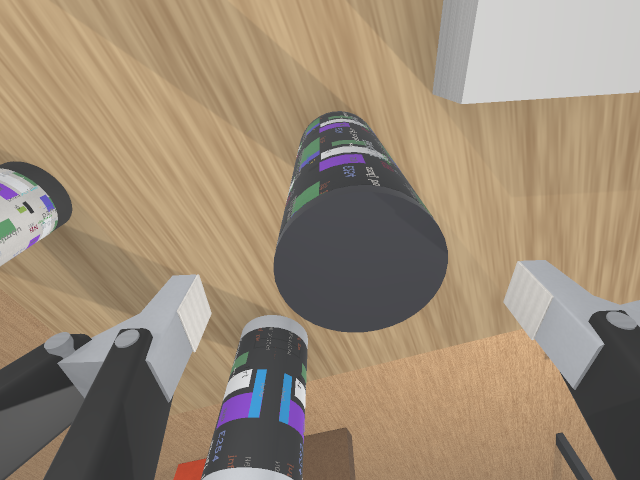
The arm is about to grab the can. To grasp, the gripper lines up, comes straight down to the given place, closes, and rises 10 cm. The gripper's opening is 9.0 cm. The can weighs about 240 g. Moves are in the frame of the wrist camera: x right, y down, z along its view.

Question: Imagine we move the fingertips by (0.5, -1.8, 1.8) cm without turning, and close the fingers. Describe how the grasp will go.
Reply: It's held firmly, and lifts cleanly.

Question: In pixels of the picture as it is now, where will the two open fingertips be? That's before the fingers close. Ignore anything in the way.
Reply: (240, 235) and (492, 224)

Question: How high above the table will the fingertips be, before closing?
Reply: 11.4 cm

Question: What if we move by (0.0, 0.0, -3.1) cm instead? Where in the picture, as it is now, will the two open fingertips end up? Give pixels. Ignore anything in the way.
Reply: (147, 322) and (610, 304)

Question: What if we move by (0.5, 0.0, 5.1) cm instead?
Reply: (257, 275) and (451, 266)

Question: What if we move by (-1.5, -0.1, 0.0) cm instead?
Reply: (156, 292) and (458, 279)

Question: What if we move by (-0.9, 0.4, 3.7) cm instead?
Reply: (216, 288) and (431, 279)
